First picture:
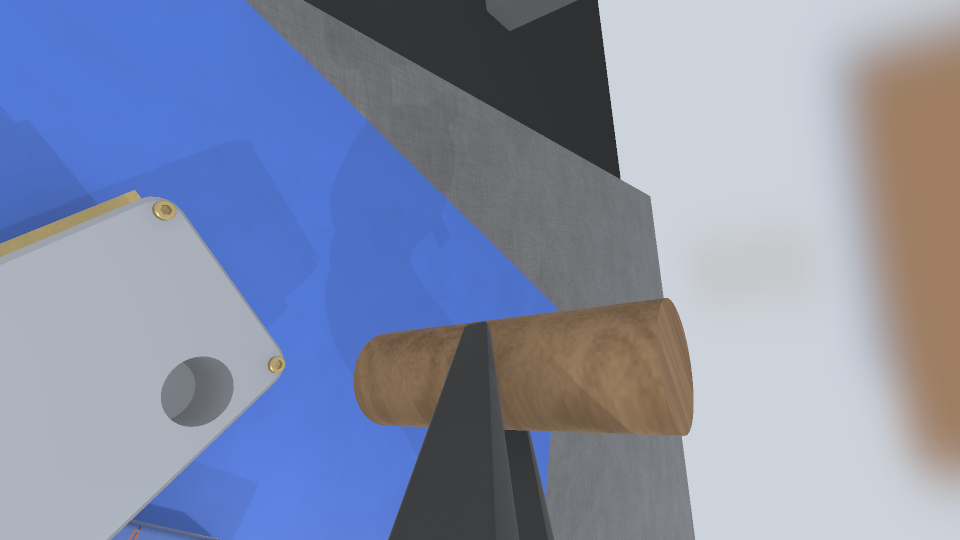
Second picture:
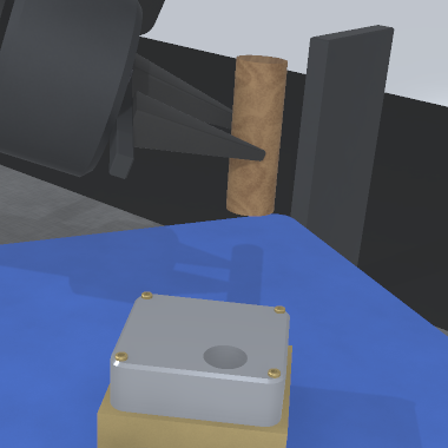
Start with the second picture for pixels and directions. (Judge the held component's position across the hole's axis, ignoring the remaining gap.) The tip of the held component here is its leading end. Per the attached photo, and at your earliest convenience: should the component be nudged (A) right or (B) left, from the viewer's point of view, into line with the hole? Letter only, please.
B

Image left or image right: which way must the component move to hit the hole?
Image left

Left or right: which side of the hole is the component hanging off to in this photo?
right

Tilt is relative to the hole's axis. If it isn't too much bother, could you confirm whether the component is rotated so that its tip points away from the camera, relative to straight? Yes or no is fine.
No

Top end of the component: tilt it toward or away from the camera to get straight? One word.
toward

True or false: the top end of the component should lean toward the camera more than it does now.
True
